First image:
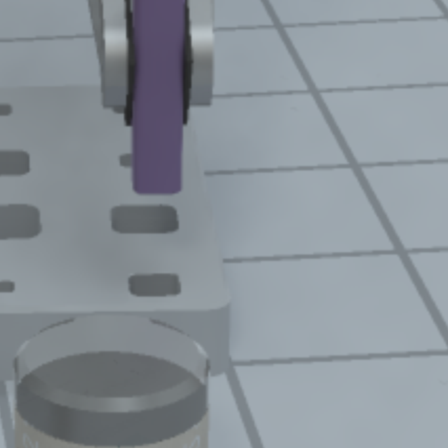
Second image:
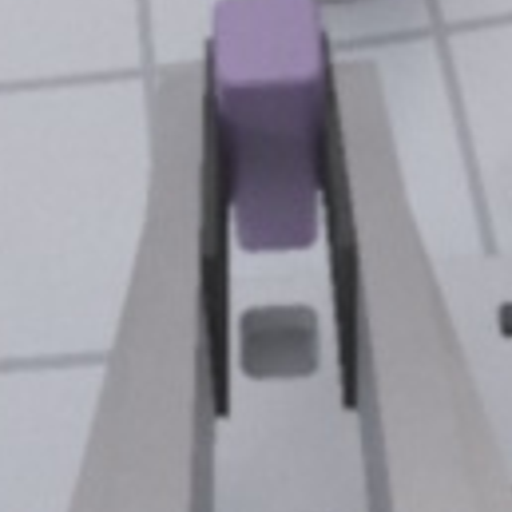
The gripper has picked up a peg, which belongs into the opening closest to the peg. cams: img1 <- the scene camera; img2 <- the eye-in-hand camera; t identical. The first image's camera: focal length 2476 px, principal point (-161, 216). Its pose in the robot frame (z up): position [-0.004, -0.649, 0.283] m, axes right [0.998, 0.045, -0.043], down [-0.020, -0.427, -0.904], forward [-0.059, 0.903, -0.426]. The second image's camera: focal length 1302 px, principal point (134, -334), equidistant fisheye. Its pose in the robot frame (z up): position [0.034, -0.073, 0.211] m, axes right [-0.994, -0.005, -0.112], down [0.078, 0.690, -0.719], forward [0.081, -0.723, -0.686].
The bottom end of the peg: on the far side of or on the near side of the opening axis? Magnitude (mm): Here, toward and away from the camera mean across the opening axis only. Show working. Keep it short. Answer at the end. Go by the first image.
The first image: leading end at (156, 185), opening at (154, 284)
The second image: leading end at (276, 215), opening at (279, 341)
Let g be the gap along the axis, d the offset away from the first image's camera, and s the offset to the right in the first image
s ≈ 0.2 mm
In the first image it looks 22.3 mm out along the axis: 0.89 g + 0.45 d = 22.3
In the second image it looks 17.0 mm out along the axis: 0.28 g - 0.96 d + 0.08 s = 17.0
Solving: g = 29.6 mm, d = -9.0 mm
So: 9.0 mm to the near side
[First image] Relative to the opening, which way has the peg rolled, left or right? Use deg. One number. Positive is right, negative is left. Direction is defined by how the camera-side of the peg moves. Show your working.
Across its leading end, its midline runs from (134, 185) to (178, 184)
Matched to the opening, that would run from (134, 185) to (178, 184)
So it's rolled about 0°
So: 0
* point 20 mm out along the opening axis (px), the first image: (155, 206)
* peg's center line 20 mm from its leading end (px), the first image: (157, 103)
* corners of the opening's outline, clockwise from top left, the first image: (127, 273), (177, 272), (181, 295), (130, 296)
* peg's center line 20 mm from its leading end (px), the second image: (273, 153)
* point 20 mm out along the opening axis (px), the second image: (276, 300)
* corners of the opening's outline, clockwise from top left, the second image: (238, 307), (316, 302), (321, 375), (240, 380)
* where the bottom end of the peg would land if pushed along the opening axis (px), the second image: (279, 286)
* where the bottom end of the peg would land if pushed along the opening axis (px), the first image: (154, 301)
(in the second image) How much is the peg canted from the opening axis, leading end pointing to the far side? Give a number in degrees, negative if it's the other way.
0
